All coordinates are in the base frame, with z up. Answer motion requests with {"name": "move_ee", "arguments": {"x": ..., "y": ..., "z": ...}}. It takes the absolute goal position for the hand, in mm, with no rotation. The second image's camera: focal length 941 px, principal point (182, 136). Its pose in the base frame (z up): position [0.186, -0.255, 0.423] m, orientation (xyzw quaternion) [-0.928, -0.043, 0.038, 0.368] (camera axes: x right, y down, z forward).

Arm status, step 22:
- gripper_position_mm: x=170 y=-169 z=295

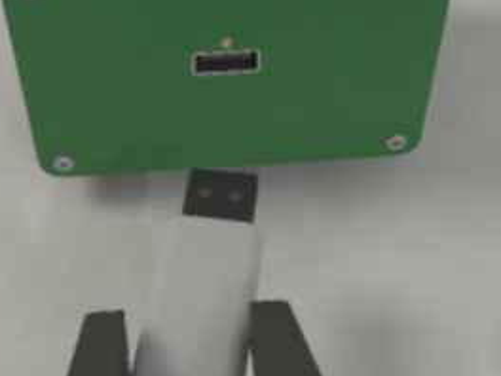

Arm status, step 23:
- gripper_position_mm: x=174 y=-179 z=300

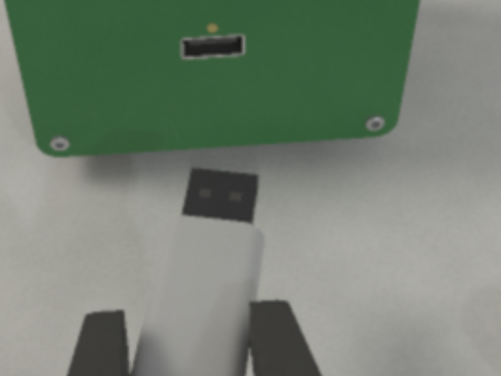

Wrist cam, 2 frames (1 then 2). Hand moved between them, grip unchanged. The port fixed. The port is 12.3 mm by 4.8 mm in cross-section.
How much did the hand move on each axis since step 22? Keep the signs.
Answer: x=4 y=-10 z=5

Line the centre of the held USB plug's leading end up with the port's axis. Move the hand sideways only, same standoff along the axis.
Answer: {"name": "move_ee", "arguments": {"x": 174, "y": -179, "z": 299}}
